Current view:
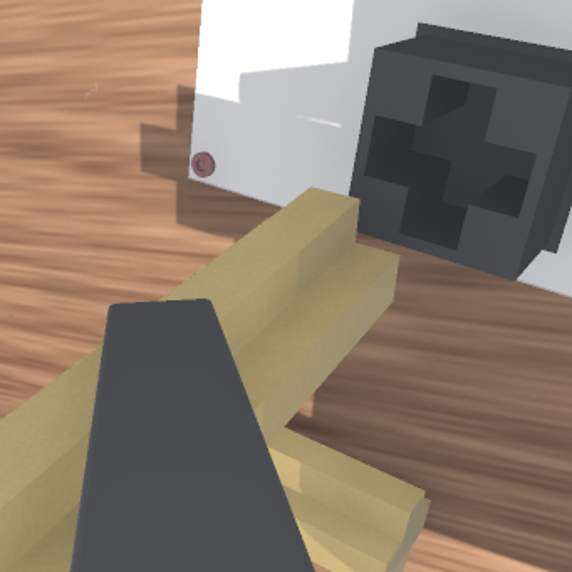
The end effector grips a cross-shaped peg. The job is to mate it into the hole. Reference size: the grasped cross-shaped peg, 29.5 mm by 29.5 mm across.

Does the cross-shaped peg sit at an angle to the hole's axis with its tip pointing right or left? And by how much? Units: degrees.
1 deg left
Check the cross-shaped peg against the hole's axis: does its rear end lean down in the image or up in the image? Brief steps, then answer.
Tip at (329, 258)
50 mm back along its center line: (195, 382)
If it were straight, that would be at (189, 351)
The difference has a component of 30.7 px down in the image
At about 5.44 px/mm, that's 30.7 / 5.44 = 5.6 mm
Its rear end leans asin(5.6 / 50) = 6° that way, so its tip points up in the image
Answer: Down
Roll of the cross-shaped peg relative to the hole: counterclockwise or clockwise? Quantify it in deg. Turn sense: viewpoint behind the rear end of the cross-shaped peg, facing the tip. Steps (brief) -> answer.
Across its tip, its midline runs from (266, 240) to (396, 278)
Matched to the hole, that would run from (266, 239) to (396, 280)
So it's rolled about 2° counterclockwise
Answer: 2 deg counterclockwise
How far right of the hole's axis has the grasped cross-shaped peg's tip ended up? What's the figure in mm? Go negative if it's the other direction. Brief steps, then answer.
Tip at (329, 258), hole at (445, 165)
Gap along the axis ≈ 4.5 mm
Pushed straight in, it lands at (338, 252)
Its miss has a component of 98.1 px left
Scale that way ≈ 4.8 px/mm
Offset = 98.1 / 4.8 = 20.4 mm
Answer: -20.4
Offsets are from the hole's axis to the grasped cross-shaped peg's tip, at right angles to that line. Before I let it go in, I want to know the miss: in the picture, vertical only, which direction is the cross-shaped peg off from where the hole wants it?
Down
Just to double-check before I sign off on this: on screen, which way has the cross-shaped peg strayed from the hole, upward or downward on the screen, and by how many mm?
Downward, 21.5 mm
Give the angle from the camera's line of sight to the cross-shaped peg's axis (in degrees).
36
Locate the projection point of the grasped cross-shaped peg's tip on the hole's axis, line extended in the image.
(436, 170)
